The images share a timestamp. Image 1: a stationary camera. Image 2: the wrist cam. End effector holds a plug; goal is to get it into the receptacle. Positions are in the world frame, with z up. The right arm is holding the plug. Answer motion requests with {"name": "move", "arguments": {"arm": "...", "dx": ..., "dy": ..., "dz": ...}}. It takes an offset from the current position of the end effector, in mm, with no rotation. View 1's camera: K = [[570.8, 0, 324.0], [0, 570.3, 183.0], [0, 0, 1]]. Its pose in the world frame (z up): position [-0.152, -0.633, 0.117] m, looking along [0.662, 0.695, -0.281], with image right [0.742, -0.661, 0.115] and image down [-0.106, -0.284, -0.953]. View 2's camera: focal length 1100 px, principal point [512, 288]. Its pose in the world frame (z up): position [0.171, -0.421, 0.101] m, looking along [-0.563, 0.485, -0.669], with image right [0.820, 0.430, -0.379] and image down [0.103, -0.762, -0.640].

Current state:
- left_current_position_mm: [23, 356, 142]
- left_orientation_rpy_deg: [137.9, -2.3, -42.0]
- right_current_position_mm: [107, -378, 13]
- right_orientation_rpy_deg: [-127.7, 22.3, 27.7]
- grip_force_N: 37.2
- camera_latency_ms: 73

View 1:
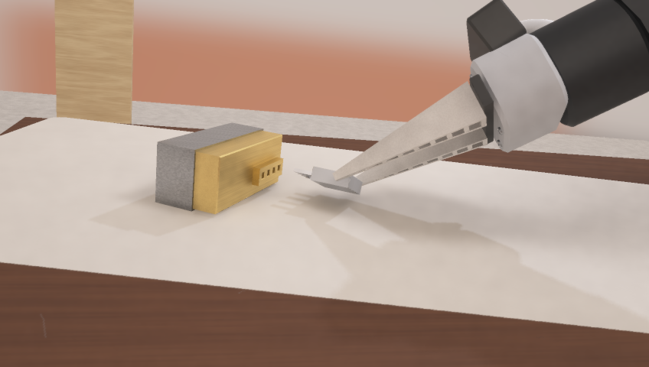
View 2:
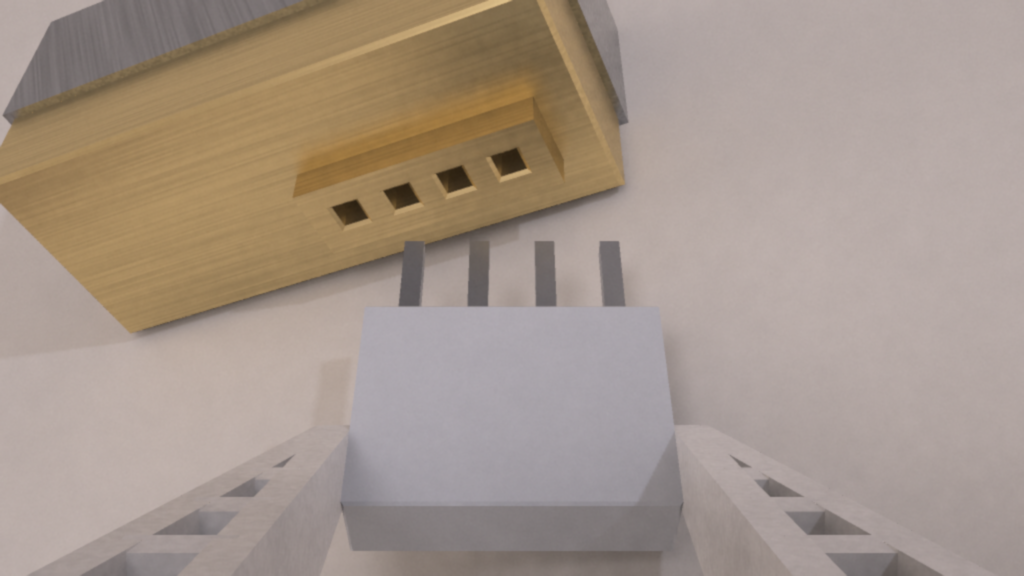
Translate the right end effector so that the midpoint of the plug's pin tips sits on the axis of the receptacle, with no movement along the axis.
{"name": "move", "arguments": {"arm": "right", "dx": -11, "dy": -6, "dz": 0}}
